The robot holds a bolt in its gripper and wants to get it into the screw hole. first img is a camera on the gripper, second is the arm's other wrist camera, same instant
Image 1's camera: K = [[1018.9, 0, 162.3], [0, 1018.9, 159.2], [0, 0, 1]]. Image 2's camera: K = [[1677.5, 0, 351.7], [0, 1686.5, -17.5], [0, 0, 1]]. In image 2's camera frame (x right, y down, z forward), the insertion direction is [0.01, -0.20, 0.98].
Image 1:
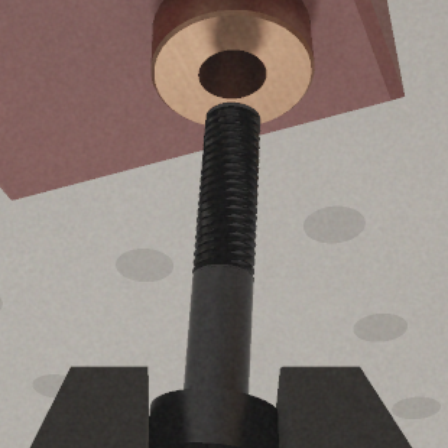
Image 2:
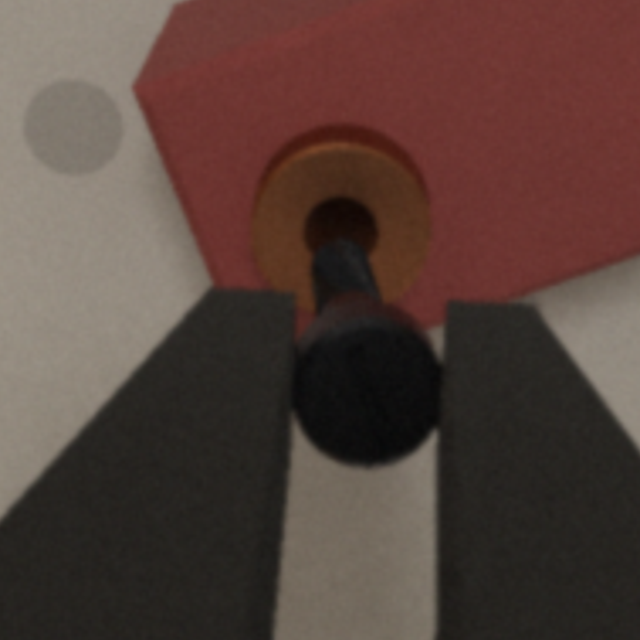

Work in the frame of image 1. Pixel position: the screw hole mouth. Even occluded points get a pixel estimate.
[232, 74]
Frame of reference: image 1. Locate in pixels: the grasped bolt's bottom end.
[233, 117]
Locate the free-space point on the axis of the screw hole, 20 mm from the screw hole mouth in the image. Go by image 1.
[236, 218]
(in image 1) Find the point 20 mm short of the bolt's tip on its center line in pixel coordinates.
[222, 289]
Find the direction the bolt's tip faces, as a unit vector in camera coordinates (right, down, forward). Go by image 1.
[0.09, -0.83, 0.55]
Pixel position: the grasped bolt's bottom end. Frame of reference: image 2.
[340, 269]
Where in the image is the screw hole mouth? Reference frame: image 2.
[340, 232]
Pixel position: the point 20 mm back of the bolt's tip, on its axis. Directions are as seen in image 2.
[354, 329]
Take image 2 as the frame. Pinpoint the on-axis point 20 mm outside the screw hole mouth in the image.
[337, 312]
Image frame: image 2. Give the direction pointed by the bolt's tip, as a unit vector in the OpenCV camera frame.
[-0.06, -0.08, 1.00]
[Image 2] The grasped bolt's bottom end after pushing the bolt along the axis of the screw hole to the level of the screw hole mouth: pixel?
[341, 242]
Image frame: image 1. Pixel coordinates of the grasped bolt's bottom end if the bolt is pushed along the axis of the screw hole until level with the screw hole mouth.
[231, 68]
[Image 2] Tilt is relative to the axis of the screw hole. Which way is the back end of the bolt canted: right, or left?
It's canted right.
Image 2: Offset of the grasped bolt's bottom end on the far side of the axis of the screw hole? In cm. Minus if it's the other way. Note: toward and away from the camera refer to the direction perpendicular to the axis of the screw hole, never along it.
0.10
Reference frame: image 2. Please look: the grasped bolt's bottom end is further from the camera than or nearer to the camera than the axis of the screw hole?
further
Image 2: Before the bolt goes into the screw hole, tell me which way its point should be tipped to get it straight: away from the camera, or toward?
Toward
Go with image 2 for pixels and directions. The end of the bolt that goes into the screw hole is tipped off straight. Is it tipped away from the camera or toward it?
away
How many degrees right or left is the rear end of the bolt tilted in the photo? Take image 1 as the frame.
4° left.
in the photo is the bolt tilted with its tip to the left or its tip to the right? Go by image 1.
right
